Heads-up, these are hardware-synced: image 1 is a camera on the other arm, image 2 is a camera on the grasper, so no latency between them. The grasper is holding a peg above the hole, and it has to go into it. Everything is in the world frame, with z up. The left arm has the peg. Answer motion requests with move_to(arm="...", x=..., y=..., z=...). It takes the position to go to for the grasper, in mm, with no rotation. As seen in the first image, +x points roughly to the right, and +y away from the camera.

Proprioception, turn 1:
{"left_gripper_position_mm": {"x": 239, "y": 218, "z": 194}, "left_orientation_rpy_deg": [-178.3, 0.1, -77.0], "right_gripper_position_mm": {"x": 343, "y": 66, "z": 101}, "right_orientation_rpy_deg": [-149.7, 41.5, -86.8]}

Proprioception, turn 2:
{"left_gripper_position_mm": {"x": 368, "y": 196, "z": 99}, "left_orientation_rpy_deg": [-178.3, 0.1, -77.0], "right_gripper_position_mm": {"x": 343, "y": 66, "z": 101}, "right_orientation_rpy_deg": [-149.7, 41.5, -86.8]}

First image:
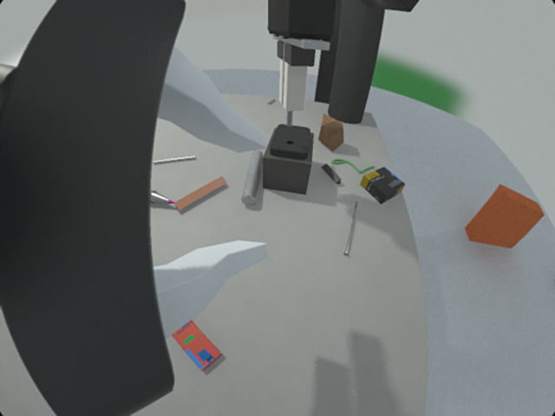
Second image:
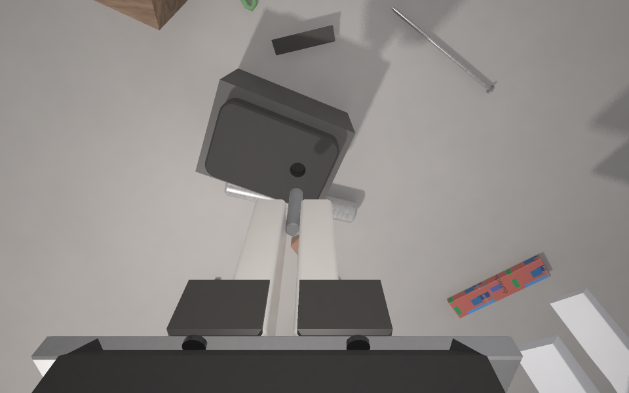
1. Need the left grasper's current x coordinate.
368 mm
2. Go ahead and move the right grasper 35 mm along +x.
move_to(arm="right", x=378, y=66, z=101)
